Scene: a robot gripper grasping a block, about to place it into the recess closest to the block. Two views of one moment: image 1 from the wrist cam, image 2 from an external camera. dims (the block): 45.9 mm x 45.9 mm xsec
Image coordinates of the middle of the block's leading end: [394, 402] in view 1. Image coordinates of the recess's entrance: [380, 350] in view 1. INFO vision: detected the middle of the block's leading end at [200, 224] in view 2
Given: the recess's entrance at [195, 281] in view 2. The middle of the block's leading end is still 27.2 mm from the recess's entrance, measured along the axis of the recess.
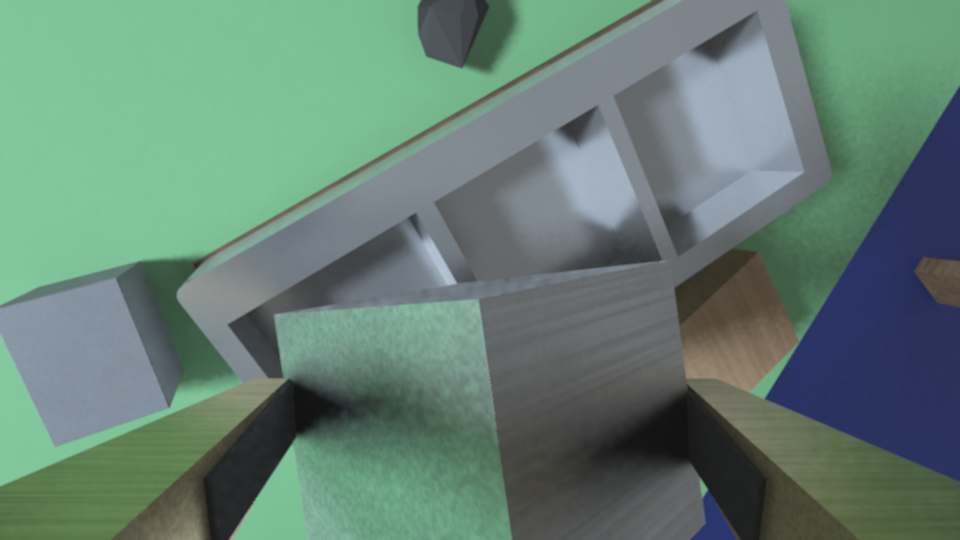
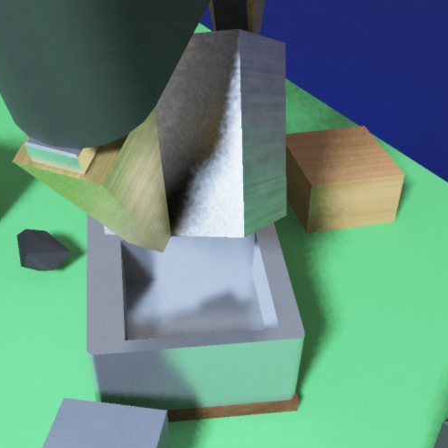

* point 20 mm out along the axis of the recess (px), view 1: [392, 379]
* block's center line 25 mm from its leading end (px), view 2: [196, 145]
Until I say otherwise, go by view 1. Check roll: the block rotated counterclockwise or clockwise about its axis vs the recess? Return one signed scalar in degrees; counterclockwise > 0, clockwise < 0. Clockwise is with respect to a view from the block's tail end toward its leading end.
-27
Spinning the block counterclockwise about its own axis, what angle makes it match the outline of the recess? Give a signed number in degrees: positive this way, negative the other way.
27
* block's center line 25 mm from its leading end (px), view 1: [473, 414]
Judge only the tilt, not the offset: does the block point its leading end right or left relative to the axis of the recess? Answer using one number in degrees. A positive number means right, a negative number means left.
-29
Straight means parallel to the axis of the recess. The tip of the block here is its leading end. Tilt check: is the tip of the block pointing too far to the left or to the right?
left
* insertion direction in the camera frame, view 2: [-0.01, 0.66, 0.75]
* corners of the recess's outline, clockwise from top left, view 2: [120, 240], [255, 231], [279, 328], [124, 340]
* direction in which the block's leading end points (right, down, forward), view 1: [-0.69, 0.08, 0.72]
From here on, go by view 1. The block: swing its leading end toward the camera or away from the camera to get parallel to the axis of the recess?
toward
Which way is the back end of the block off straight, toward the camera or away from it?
Toward the camera, by 5°.
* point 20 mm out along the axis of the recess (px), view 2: [194, 238]
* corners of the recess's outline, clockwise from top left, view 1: [227, 324], [416, 212], [507, 371], [346, 480]
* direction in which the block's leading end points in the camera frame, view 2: [0.04, 0.95, 0.32]
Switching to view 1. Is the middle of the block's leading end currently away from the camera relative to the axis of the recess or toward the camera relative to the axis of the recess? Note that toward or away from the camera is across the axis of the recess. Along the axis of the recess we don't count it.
away
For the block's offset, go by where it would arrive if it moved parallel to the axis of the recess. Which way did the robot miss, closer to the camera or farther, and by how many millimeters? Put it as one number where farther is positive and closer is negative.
+2 mm
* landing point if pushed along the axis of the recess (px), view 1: [377, 359]
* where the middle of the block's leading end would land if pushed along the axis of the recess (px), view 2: [200, 284]
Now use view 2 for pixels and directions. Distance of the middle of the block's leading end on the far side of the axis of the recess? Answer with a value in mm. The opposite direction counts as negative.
-2
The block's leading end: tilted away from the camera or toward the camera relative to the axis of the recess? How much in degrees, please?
30° toward
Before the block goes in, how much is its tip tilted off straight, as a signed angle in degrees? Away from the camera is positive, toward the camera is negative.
-30°
